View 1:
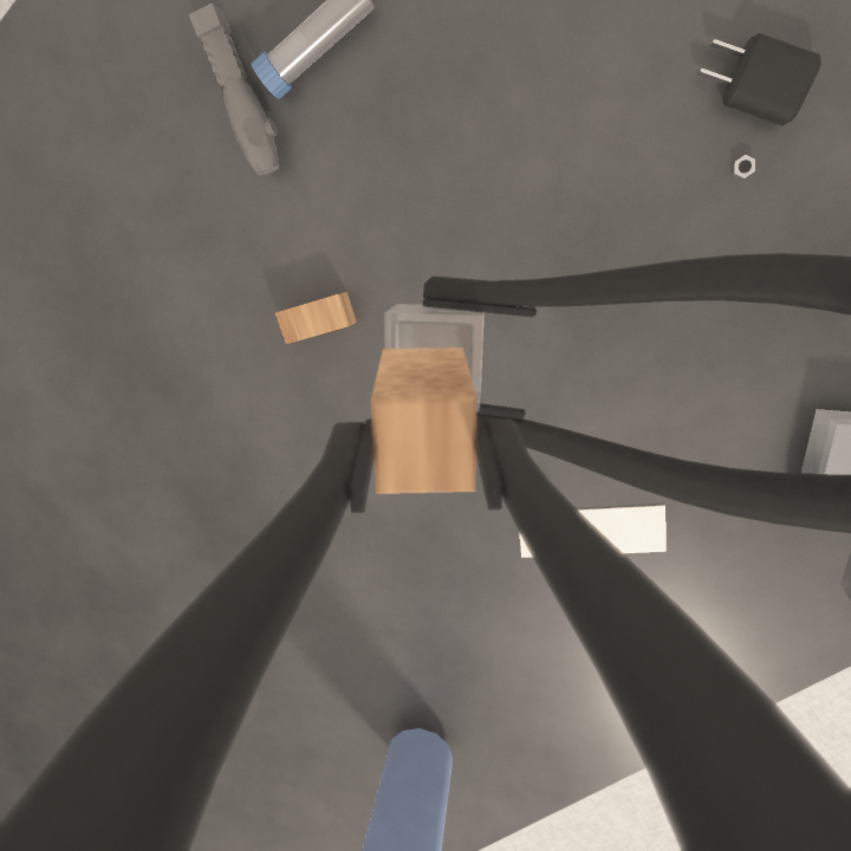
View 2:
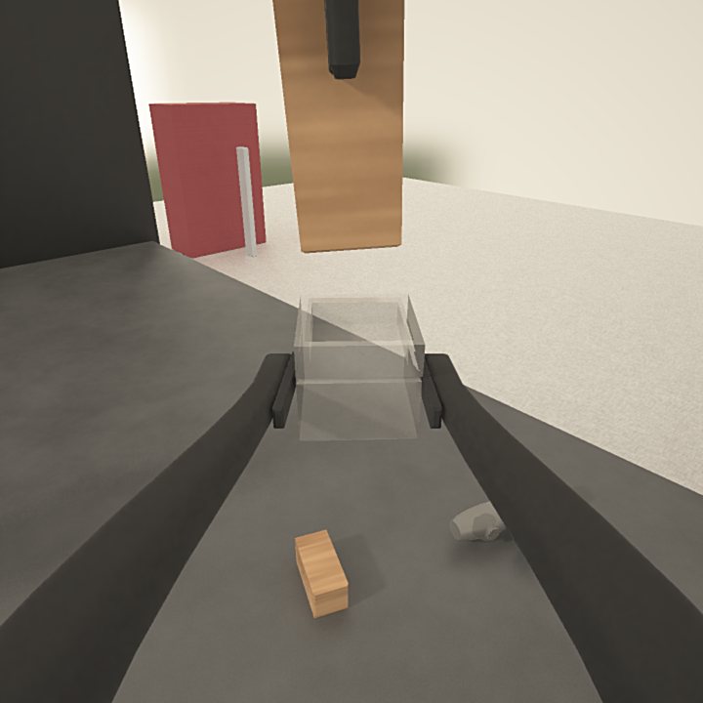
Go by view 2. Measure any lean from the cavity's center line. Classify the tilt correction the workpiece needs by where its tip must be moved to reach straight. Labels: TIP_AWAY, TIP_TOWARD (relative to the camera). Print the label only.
TIP_TOWARD

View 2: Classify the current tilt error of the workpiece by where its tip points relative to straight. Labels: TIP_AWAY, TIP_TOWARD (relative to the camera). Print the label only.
TIP_AWAY

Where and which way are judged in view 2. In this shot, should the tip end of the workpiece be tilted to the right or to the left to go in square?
It should be tilted to the left.

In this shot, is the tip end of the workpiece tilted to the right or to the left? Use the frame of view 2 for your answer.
It's tilted to the right.

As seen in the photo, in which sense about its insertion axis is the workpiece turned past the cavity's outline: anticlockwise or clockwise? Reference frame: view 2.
anticlockwise

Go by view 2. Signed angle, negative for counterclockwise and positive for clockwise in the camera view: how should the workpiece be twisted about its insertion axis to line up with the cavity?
2°

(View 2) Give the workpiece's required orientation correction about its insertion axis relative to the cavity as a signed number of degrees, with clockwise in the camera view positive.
2°

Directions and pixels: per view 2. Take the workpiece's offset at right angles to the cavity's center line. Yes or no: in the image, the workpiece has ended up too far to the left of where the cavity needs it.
Yes
